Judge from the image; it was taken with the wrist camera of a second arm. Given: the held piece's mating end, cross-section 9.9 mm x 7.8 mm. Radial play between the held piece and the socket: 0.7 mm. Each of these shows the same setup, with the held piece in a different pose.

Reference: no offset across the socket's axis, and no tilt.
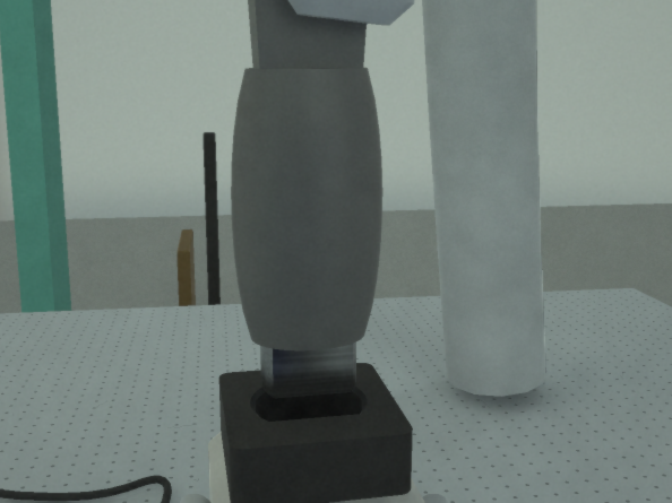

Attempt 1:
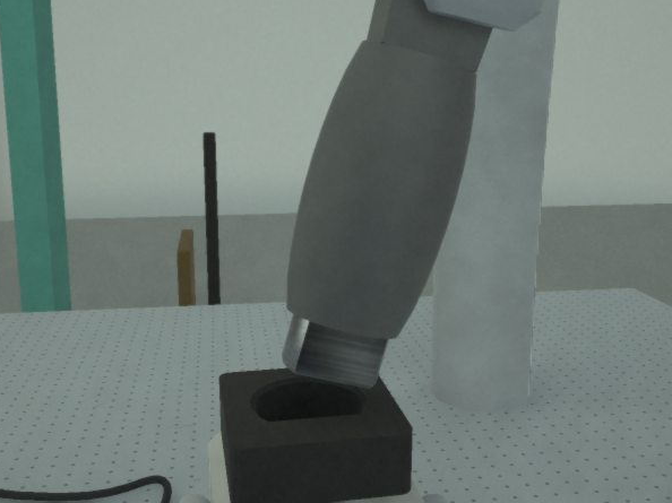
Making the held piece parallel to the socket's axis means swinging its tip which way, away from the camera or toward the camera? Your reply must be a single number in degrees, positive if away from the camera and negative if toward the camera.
+6

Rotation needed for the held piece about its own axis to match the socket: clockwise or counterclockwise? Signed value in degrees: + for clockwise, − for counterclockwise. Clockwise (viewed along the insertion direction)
0
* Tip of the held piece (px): (327,371)
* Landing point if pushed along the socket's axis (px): (327,409)

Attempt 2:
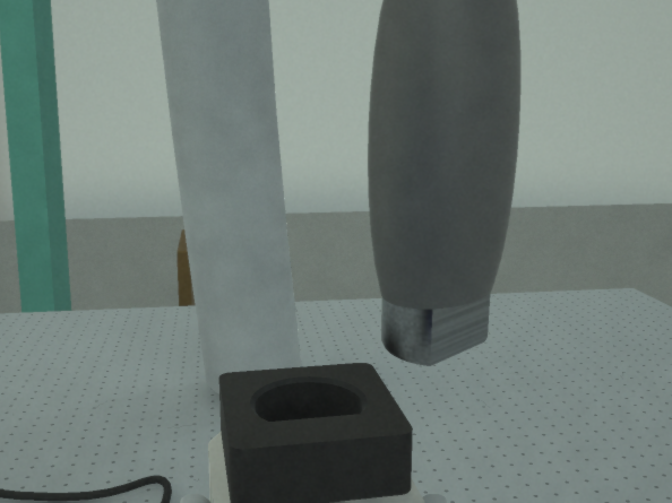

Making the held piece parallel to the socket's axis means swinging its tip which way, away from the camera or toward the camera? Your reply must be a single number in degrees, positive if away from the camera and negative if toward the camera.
-3

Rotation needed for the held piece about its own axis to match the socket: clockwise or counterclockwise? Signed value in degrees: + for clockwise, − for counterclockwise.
+31
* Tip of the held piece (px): (435,344)
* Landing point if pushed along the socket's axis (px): (431,437)

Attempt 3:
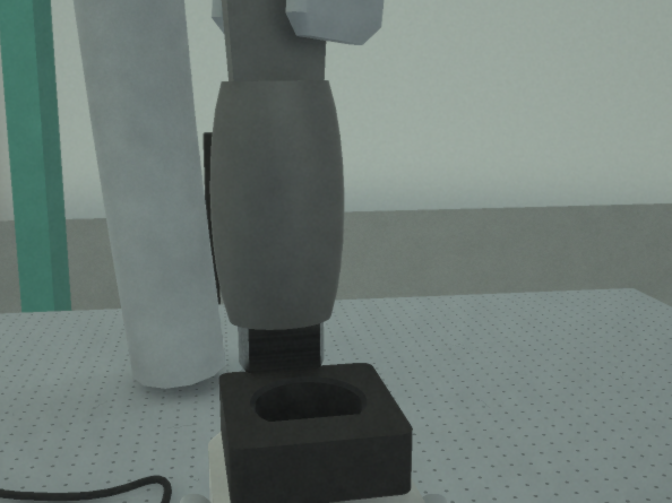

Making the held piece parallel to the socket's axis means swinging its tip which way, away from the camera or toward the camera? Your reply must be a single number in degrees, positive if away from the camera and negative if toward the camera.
+2

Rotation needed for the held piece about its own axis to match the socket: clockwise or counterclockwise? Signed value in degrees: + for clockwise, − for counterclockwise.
+1
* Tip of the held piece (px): (281,362)
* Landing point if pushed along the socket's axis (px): (281,365)

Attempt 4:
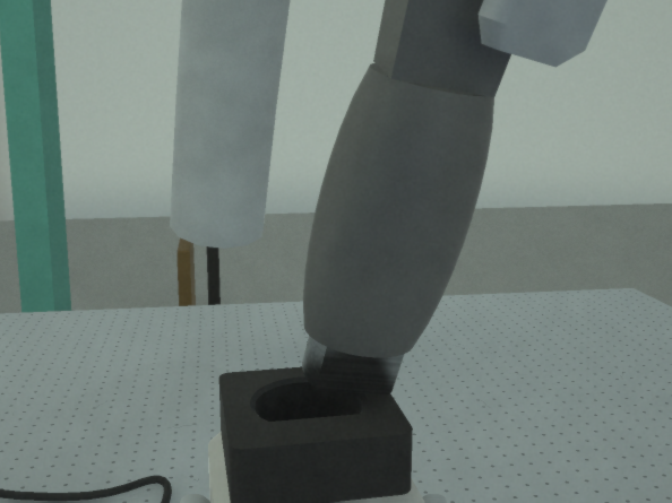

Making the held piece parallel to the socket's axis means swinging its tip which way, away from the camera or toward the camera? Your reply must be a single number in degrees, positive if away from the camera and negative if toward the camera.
-11

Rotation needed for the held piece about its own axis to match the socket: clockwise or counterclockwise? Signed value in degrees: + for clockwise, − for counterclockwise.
+2
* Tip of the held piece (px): (347,376)
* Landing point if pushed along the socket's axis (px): (347,397)

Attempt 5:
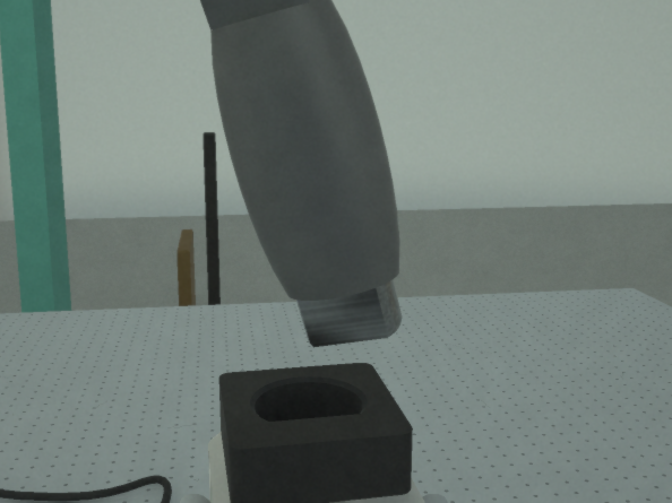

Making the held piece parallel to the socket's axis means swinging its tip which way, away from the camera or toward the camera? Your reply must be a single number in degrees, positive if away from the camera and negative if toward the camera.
-2

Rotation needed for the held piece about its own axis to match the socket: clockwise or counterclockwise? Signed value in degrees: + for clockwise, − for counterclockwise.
-26
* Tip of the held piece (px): (355,330)
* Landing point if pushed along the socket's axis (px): (355,401)

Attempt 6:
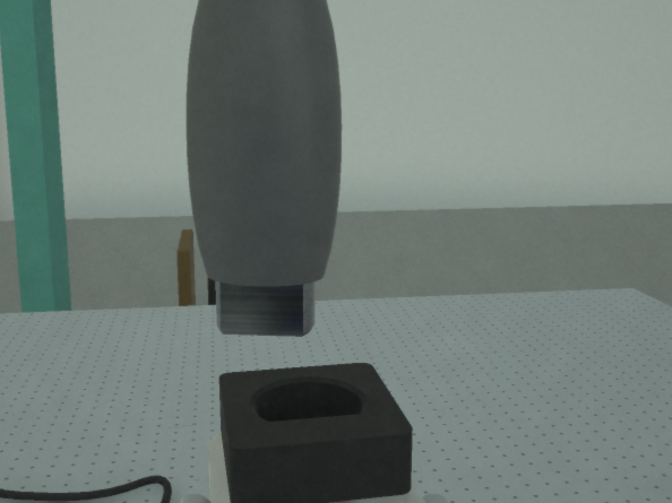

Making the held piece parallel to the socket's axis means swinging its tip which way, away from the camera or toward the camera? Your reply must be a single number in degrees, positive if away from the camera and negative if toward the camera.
+1

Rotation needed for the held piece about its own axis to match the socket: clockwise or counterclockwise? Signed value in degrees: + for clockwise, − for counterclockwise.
-15
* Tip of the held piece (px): (266,326)
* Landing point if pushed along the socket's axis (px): (267,403)

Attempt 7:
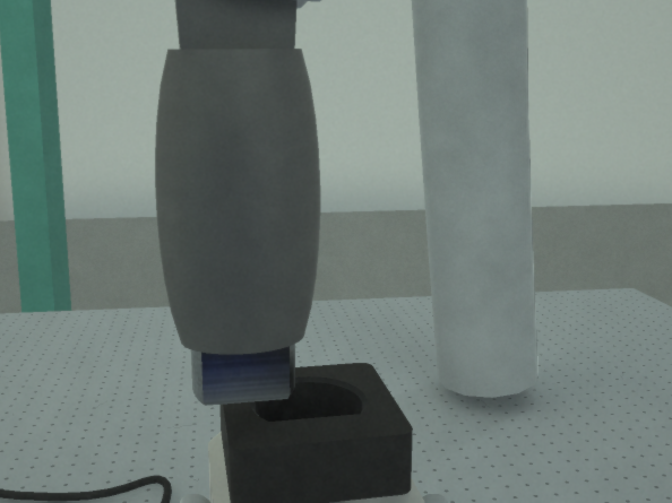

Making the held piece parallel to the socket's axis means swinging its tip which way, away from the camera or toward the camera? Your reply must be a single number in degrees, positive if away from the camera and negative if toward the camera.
0

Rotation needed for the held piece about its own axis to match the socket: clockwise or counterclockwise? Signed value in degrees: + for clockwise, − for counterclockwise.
0
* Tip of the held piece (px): (244,390)
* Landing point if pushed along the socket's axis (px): (245,424)
